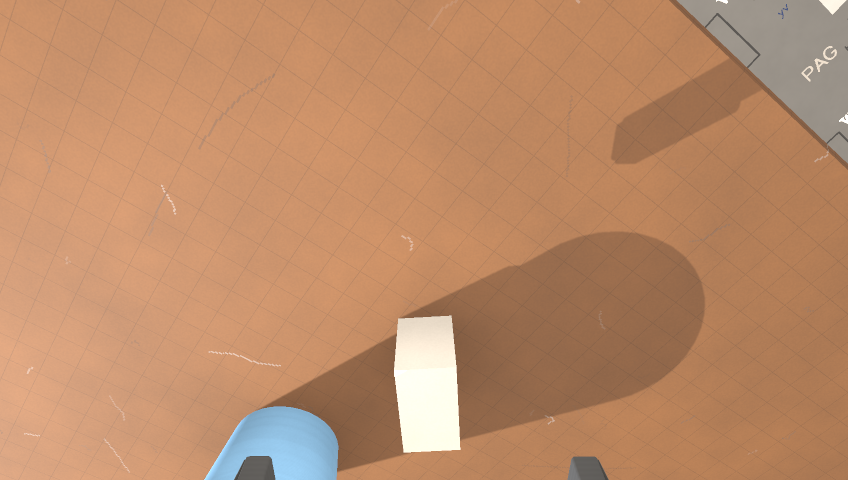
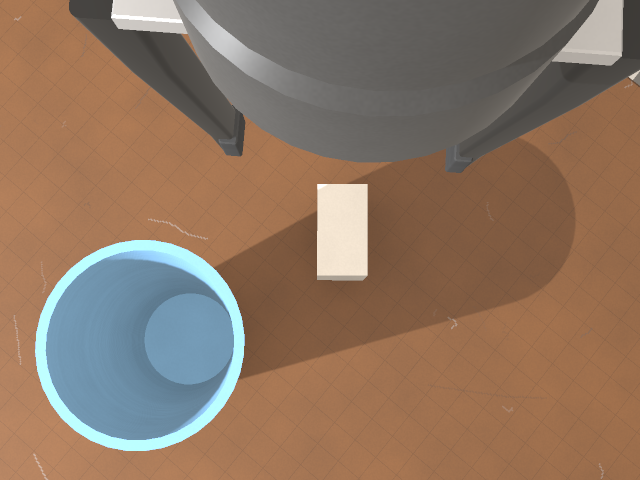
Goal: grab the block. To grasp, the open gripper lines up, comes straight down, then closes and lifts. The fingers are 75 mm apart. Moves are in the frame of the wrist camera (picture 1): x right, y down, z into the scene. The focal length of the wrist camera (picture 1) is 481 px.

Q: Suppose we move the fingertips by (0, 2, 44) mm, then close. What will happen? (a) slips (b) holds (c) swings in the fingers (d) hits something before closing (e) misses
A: e
